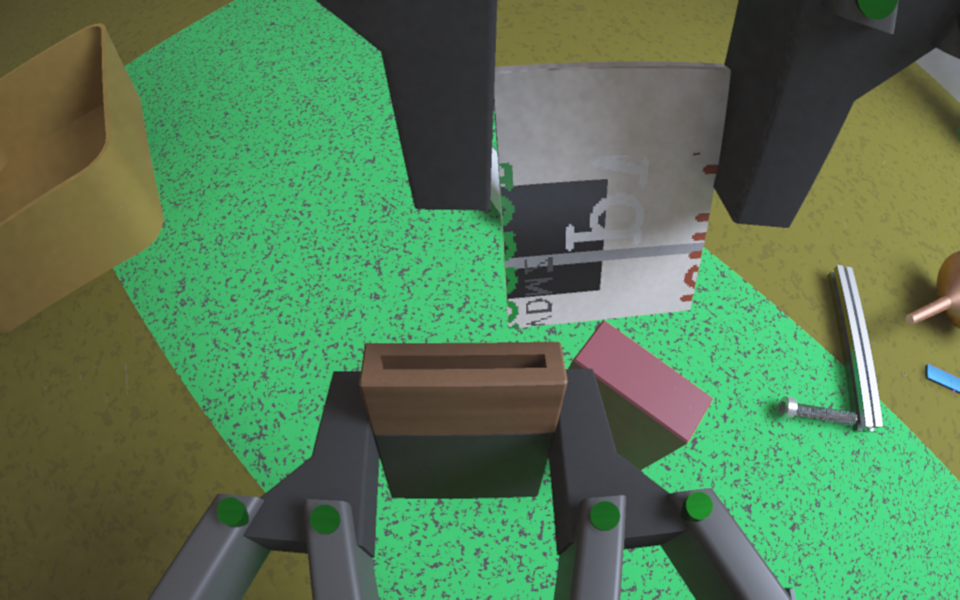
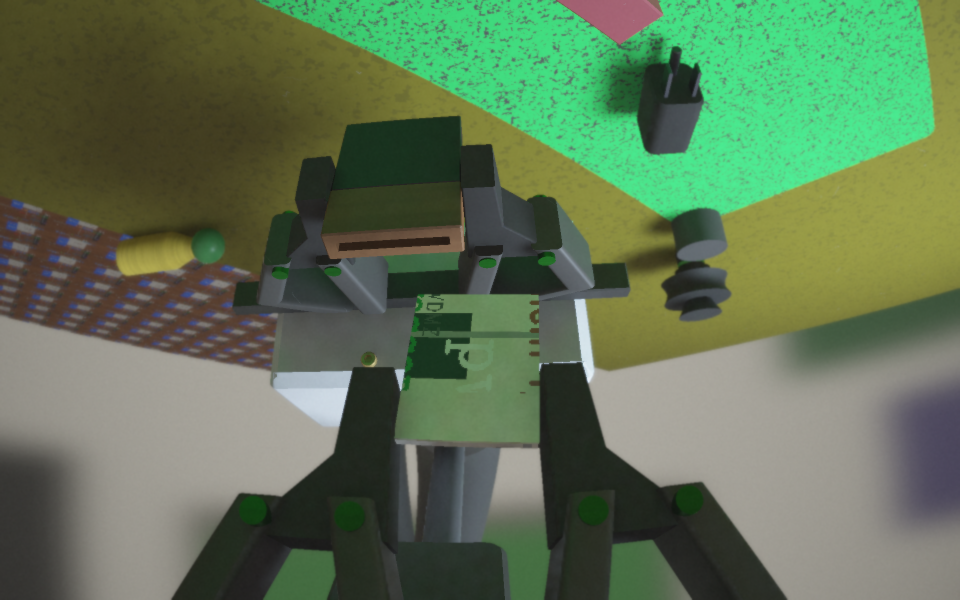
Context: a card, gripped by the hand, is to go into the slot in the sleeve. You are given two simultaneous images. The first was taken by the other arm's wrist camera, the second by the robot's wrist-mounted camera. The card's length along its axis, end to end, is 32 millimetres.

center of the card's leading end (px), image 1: (600, 314)
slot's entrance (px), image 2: (392, 243)

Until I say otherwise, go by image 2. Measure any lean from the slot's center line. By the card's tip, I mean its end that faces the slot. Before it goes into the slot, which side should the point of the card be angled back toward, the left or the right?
It should be angled back toward the left.

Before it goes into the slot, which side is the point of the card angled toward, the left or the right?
It's angled toward the right.
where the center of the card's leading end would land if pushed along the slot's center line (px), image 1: (584, 375)
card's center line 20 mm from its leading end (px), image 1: (611, 173)
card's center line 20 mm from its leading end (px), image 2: (470, 383)
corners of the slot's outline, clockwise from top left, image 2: (335, 243), (449, 236), (450, 244), (338, 251)
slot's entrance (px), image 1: (462, 362)

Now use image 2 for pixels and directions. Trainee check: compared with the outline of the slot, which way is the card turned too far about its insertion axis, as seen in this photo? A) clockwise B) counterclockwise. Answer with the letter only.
B
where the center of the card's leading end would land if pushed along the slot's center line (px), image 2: (476, 248)
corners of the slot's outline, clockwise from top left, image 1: (380, 355), (545, 354), (546, 367), (379, 369)

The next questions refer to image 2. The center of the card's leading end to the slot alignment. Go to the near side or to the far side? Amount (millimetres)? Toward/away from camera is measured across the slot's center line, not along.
near side, 0.8 mm

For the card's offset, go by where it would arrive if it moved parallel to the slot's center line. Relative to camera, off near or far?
Far

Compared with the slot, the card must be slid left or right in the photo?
Left

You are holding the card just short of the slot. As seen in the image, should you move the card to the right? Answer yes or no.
No
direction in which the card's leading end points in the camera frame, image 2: [0.06, -0.76, 0.65]

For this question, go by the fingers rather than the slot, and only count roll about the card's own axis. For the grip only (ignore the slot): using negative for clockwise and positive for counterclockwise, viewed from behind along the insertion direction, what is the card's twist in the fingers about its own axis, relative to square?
4°

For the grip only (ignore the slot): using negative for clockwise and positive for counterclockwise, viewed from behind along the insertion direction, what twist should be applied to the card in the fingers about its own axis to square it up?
-4°
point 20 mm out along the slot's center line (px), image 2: (385, 323)
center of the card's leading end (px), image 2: (478, 297)

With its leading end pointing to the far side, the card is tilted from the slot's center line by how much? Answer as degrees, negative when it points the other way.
+4
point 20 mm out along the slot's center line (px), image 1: (462, 257)

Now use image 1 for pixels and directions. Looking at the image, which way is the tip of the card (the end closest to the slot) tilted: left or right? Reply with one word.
right

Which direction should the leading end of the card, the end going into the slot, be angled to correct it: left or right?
left
